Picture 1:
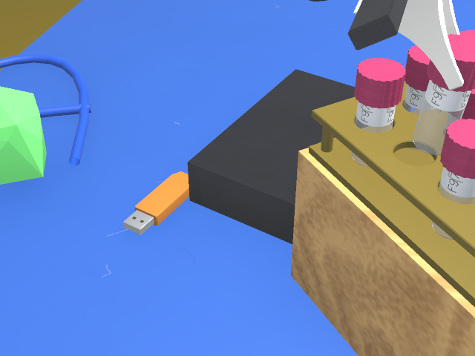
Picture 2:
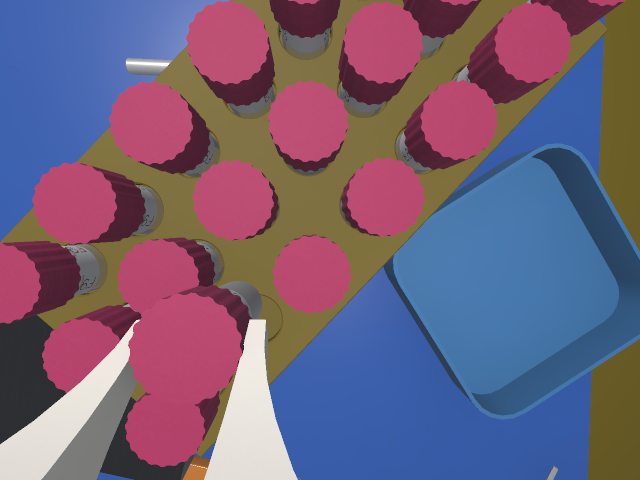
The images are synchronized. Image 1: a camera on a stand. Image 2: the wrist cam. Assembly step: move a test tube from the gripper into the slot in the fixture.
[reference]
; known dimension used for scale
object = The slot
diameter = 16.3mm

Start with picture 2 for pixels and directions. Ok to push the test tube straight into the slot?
Not yet. Tilt the test tube's back end 5° down in the image, pivoting on its tip. Shift the test tube 5 mm right and 6 mm down in the image. Then slide it straight in.
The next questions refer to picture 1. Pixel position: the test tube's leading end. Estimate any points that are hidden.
x=431, y=144
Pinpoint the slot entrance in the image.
x=414, y=152
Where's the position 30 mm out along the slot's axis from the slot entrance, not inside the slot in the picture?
x=427, y=85
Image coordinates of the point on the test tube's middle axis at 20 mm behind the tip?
x=444, y=102
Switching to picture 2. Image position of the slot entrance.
x=256, y=320
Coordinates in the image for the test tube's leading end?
x=238, y=304
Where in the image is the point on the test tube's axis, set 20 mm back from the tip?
x=221, y=318
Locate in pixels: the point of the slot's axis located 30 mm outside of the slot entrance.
x=232, y=362
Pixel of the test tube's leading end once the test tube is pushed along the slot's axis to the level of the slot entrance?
x=239, y=303
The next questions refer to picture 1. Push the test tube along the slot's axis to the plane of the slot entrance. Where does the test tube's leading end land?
x=430, y=147
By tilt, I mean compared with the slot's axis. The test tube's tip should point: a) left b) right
b
